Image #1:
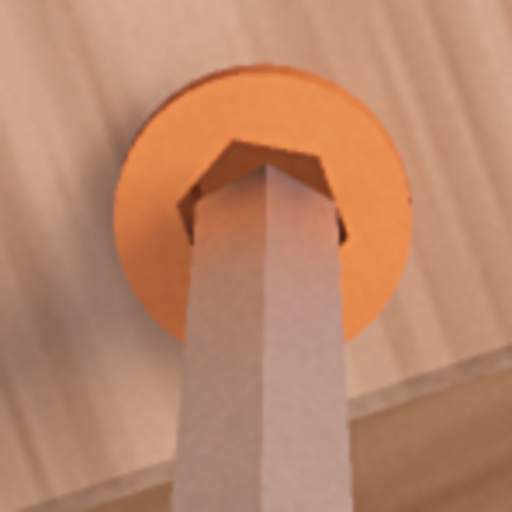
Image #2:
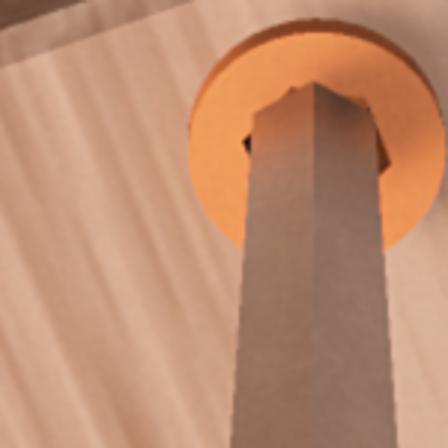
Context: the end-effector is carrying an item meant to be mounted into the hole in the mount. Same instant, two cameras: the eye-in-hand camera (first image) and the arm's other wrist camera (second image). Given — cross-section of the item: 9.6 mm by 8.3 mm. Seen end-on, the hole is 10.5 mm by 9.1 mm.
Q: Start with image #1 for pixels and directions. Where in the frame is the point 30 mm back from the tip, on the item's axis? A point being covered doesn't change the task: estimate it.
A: (262, 463)
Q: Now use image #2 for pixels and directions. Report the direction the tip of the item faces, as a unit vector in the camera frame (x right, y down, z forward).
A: [0.02, -0.16, 0.99]
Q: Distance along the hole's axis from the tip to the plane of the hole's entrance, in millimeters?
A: 0.5 mm
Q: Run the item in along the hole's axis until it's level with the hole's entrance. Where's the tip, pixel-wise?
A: (313, 141)
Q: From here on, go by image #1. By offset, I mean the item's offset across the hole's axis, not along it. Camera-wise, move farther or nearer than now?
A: Nearer
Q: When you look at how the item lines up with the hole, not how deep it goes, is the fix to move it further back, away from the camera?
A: No
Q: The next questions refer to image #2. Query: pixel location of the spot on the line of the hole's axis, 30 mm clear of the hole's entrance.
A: (333, 386)
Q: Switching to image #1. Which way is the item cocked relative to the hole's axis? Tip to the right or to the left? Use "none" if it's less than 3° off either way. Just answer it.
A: none
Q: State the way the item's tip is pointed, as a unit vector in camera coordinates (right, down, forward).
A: [0.03, -0.14, 0.99]
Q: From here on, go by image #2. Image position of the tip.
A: (313, 144)
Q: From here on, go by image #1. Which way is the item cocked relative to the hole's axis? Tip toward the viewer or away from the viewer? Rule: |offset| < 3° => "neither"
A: Toward
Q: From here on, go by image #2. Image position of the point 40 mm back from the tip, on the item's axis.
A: (313, 419)
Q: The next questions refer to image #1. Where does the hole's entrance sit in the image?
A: (262, 220)
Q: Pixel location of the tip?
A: (266, 237)
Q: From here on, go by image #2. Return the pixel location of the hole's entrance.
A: (316, 152)
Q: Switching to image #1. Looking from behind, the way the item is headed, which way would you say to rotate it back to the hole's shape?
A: Counterclockwise.
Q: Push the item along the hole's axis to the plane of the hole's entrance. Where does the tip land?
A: (266, 235)
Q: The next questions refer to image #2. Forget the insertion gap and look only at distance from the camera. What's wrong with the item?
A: Too close to the camera.
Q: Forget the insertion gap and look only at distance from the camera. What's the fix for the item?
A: Move it away from the camera.
